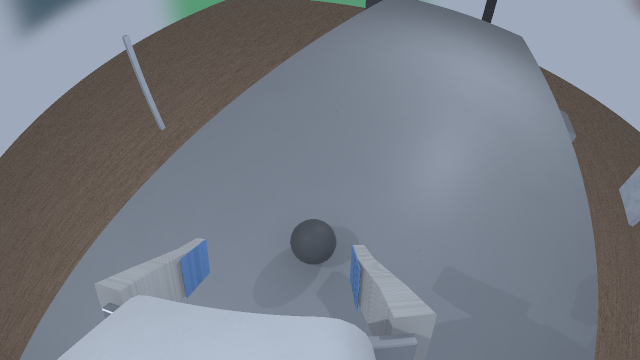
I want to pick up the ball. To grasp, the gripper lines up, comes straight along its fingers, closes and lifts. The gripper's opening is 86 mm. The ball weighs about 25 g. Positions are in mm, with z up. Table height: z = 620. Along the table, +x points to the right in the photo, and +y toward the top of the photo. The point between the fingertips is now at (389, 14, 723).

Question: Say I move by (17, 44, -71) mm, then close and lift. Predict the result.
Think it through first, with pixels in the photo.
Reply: Open fingertips: (262, 243) and (358, 245)
Their height above the table: 32 mm
Way in: clear.
The fingers overlap it by 8 mm from their tips.
They meet a corner or a slope.
That's too steep for friction to hold.
Answer: It slips out of the fingers as they lift.

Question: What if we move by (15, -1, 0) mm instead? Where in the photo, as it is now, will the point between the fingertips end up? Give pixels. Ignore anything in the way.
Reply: (301, 262)

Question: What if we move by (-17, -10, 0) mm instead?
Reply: (246, 275)
